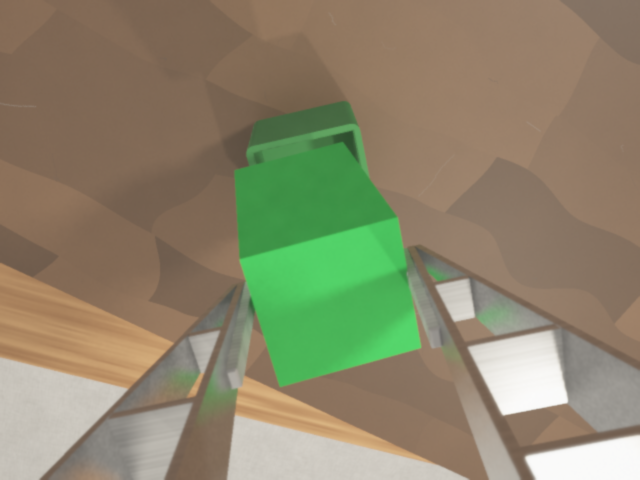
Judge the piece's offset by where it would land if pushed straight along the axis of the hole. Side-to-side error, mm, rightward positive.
-4.6 mm
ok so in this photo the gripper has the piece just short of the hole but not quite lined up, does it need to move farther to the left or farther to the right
farther to the right
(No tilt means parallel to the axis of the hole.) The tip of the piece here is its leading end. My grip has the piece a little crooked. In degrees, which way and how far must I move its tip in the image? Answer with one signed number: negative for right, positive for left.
-7°
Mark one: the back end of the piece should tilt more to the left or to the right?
left
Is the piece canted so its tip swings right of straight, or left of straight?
Left
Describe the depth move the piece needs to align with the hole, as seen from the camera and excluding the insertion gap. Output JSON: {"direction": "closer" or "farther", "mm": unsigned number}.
{"direction": "farther", "mm": 5.9}
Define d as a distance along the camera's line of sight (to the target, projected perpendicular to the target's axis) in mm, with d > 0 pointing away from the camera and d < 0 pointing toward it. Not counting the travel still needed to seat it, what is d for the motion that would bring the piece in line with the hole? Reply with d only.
5.9
